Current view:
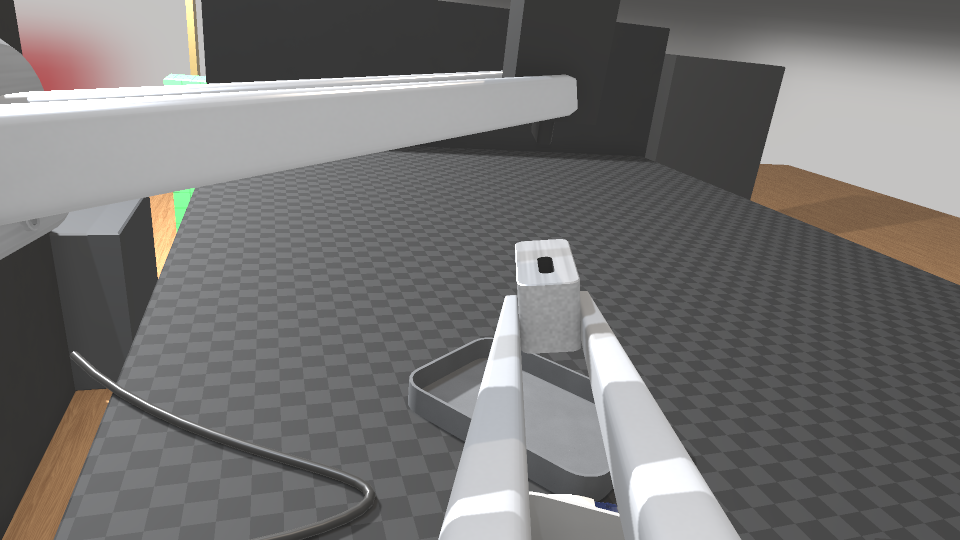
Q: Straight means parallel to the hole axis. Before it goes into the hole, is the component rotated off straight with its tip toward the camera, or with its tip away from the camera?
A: It's rotated with its tip away from the camera.
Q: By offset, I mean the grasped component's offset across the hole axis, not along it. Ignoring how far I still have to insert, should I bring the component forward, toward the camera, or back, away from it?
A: I should bring it forward.
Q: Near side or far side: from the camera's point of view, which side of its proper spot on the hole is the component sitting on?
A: Far side
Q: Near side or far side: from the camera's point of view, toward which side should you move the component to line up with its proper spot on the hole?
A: Near side
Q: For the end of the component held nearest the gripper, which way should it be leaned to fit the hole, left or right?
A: left
